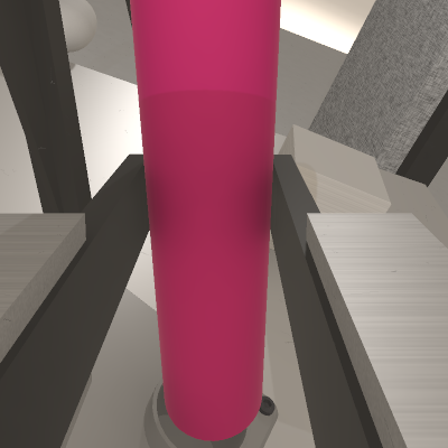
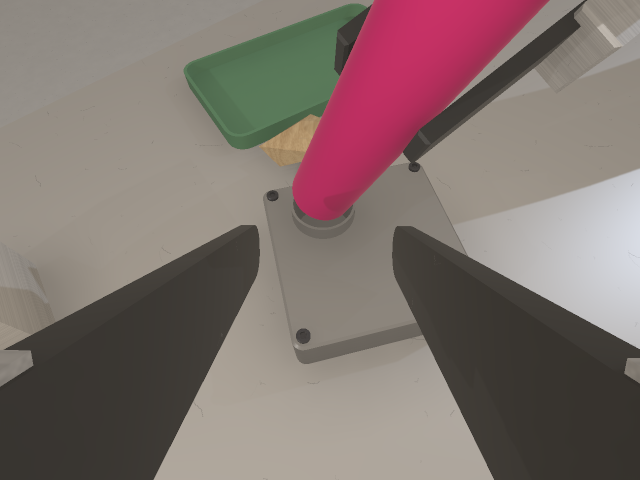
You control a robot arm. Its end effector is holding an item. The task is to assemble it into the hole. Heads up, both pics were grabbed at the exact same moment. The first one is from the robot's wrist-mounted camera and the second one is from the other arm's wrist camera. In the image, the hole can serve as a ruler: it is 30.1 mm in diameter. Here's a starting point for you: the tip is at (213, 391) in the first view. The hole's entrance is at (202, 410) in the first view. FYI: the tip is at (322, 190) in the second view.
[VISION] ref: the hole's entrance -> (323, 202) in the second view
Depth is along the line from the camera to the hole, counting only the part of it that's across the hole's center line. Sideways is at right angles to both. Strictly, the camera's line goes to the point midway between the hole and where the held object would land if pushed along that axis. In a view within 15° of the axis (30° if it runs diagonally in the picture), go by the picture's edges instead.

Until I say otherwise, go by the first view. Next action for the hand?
Tilt the item's top 19 degrees to the right and 12 degrees away from the viewer, pivoting on its tip. Then guide it straight in.
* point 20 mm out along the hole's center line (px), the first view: (226, 369)
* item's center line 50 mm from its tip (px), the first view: (211, 267)
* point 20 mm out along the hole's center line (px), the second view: (322, 176)
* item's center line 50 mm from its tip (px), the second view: (359, 136)
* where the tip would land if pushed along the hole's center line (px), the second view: (323, 202)
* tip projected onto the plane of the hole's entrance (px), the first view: (202, 410)
